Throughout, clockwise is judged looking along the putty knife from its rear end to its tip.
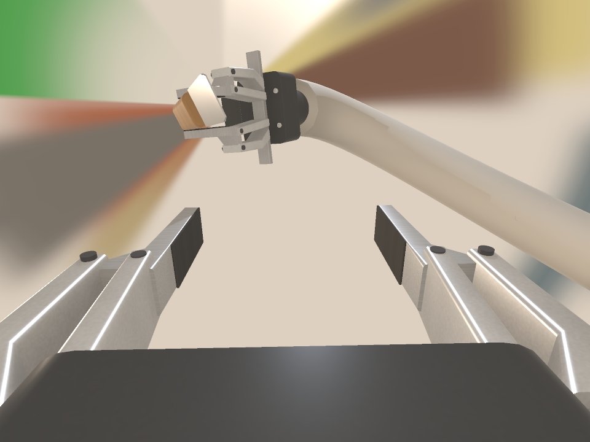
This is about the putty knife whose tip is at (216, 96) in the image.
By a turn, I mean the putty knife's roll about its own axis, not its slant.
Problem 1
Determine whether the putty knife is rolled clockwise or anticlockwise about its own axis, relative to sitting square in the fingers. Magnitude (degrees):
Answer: Clockwise, 18.5 degrees
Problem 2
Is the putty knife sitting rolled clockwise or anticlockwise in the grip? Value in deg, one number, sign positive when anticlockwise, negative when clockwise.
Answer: -18.5
